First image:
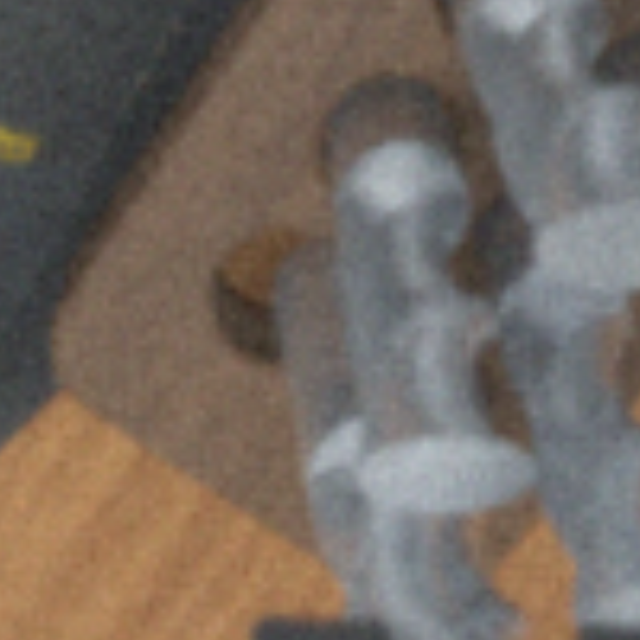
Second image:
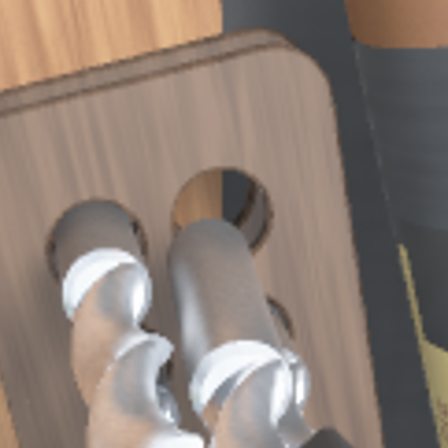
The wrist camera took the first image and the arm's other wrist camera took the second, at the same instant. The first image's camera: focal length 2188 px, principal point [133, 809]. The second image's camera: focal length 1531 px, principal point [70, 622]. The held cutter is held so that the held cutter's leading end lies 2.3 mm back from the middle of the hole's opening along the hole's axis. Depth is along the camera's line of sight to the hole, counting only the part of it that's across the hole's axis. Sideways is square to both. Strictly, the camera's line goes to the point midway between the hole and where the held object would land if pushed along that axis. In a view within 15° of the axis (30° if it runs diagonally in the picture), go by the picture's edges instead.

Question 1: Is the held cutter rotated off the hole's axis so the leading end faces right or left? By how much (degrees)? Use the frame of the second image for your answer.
3° right

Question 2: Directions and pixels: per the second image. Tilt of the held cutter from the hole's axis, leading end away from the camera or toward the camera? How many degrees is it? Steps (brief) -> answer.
Leading end at [207, 256]
50 mm back along its center line: [245, 403]
If it were straight, that would be at [267, 384]
The difference has a component of 6.5 px away from the camera
At about 8.51 px/mm, that's 6.5 / 8.51 = 0.8 mm
Its tail end leans asin(0.8 / 50) = 1° that way, so its leading end points toward the camera
So: 1° toward

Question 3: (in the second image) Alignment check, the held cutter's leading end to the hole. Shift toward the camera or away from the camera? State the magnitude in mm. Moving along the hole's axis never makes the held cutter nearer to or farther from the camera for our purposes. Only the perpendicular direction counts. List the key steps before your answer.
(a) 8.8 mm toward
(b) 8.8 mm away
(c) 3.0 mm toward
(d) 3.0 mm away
The second image: leading end at [207, 256], hole at [221, 218]
The first image: leading end at [330, 292], hole at [281, 300]
Let g be the gap along the axis, d the offset away from the second image's camera, and s the offset to the right in the second image
s ≈ -4.0 mm
In the second image it looks 3.4 mm out along the axis: 0.29 g + 0.96 d + 0.03 s = 3.4
In the first image it looks -0.6 mm out along the axis: 0.31 g - 0.89 d - 0.34 s = -0.6
Solving: g = 2.3 mm, d = 3.0 mm
So: c
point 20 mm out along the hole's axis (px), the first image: [281, 371]
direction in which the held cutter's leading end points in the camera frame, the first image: [-0.01, -0.52, 0.85]
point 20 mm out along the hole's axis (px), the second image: [243, 259]
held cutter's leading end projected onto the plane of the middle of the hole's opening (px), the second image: [205, 252]
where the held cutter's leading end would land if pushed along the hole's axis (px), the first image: [330, 284]

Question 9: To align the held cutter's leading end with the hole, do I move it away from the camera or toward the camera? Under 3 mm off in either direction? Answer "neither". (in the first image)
neither

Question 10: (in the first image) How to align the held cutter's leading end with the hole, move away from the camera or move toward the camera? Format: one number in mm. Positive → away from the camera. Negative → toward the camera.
1.2
